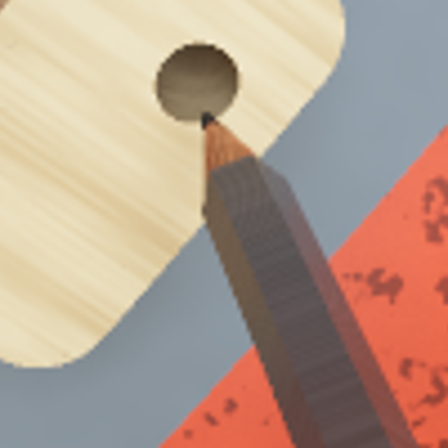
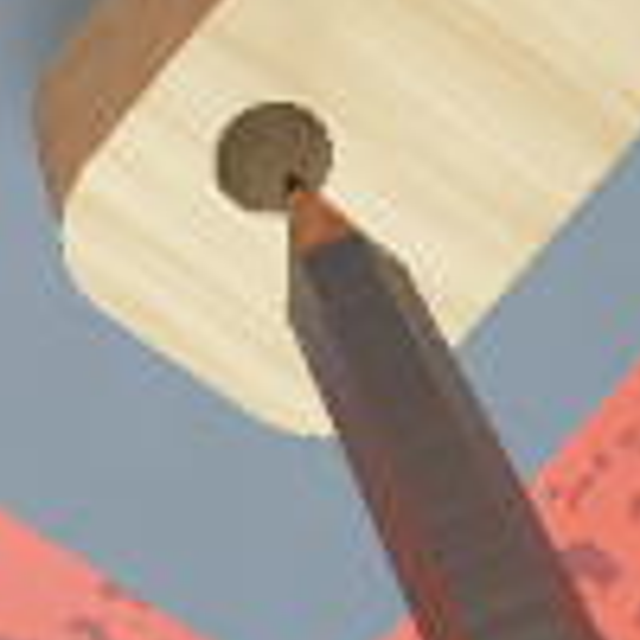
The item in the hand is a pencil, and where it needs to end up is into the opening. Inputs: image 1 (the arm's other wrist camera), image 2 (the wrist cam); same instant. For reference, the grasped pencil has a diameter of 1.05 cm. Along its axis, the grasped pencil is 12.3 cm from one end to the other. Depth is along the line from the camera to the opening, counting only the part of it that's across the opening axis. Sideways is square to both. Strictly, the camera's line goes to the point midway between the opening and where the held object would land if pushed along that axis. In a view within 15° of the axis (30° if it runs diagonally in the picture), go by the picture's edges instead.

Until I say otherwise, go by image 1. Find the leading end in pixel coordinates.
(206, 115)
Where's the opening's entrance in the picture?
(197, 83)
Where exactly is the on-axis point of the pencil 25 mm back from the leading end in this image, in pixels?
(246, 201)
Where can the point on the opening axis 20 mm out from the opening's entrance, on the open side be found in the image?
(227, 145)
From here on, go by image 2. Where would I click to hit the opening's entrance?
(273, 158)
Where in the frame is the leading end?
(291, 178)
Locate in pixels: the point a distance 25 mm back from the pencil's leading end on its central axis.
(348, 296)
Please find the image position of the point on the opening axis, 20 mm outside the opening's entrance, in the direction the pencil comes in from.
(315, 248)
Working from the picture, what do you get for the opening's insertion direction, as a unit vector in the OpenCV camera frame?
[0.02, -0.40, 0.92]
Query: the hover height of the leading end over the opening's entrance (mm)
7.7
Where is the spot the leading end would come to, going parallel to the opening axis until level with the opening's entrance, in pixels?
(275, 146)
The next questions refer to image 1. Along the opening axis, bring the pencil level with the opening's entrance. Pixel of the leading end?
(195, 92)
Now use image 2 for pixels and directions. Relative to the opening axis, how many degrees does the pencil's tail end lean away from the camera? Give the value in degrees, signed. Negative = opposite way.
-1
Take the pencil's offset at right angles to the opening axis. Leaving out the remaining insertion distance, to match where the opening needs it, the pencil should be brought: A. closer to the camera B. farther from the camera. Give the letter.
B
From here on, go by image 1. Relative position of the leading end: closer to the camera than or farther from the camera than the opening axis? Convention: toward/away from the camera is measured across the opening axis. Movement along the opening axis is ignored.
farther
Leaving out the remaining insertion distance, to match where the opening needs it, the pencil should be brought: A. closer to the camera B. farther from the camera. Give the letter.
A
